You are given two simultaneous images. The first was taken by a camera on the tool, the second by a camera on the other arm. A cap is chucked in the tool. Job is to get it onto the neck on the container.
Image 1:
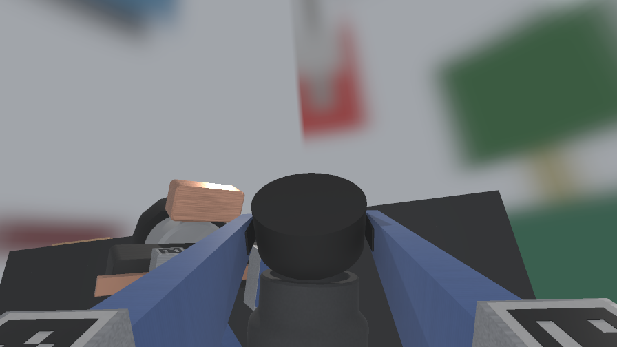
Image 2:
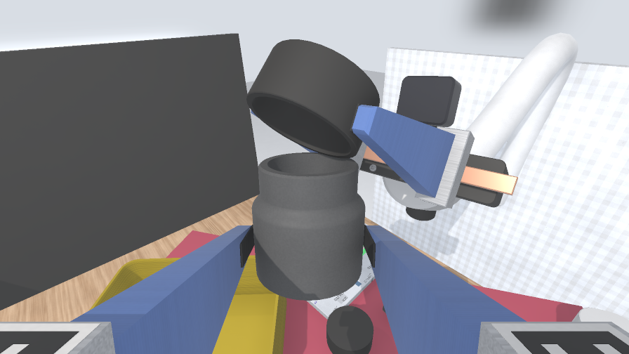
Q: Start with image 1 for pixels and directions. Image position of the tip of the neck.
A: (309, 273)

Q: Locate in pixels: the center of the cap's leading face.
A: (310, 238)

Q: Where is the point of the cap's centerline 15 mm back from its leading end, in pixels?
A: (309, 210)

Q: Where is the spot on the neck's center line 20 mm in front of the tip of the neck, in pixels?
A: (311, 224)

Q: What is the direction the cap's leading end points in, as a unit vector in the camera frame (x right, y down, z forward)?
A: [0.04, 0.89, 0.46]

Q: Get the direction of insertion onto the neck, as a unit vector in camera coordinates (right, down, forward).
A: [-0.04, 0.99, -0.16]

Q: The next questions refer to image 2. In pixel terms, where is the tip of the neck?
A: (308, 162)

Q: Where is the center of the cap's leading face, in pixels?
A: (301, 129)

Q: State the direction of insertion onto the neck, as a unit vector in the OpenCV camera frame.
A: [0.00, 0.95, 0.30]

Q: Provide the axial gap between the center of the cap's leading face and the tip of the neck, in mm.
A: 13.9

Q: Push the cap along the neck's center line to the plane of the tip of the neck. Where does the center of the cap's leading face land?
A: (301, 164)

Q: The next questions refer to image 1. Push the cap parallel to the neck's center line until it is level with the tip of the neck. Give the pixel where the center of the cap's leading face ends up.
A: (309, 271)

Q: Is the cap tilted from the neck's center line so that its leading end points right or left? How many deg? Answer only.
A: 3.5 degrees right

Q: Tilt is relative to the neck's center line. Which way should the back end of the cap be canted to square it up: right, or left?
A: It should be canted right.

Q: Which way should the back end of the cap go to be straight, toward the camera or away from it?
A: Away from the camera, by 36.6°.

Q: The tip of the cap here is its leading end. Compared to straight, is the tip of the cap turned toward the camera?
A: No

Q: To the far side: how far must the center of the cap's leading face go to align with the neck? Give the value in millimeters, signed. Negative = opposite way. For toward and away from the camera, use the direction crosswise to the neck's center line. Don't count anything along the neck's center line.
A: -4.5
